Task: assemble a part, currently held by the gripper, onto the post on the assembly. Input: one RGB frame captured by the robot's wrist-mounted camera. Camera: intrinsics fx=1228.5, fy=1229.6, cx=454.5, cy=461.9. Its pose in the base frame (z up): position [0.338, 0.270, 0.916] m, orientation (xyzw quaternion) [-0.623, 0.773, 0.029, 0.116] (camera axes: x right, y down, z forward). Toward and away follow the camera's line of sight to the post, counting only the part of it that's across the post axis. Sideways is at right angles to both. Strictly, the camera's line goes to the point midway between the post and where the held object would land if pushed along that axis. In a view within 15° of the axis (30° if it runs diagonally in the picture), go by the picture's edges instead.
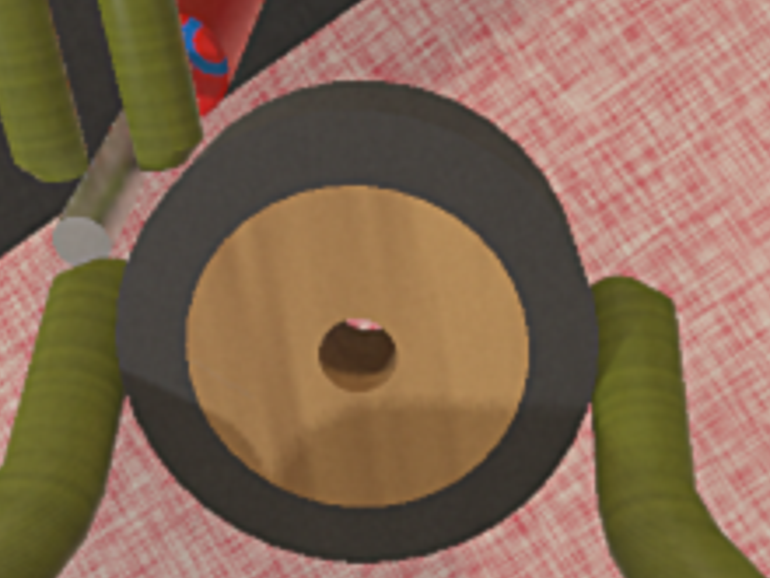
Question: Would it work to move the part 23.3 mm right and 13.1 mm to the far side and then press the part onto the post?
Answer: No. That move goes the wrong way. Tilt the part's rear end 3.9° right and 11.8° to the far side, pivoting on its leading end. Shift the part 23.3 mm left and 13.1 mm to the far side. Then push it straight on.
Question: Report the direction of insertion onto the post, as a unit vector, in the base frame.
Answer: [0.71, 0.00, -0.70]
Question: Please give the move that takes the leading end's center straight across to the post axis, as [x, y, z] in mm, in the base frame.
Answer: [3.3, 26.4, 3.3]
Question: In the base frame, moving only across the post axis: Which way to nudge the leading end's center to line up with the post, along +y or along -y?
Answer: +y
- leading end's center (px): (369, 297)
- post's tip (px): (81, 243)
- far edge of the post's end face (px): (75, 266)
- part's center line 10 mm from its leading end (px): (360, 342)
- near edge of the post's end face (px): (87, 218)
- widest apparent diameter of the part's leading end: 425 px
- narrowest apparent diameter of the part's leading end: 403 px
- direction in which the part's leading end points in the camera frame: [0.00, -0.44, 0.90]
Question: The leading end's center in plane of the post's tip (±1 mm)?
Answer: no
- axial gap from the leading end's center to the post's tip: 14.4 mm
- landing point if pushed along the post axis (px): (380, 211)
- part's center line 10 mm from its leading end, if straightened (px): (359, 369)
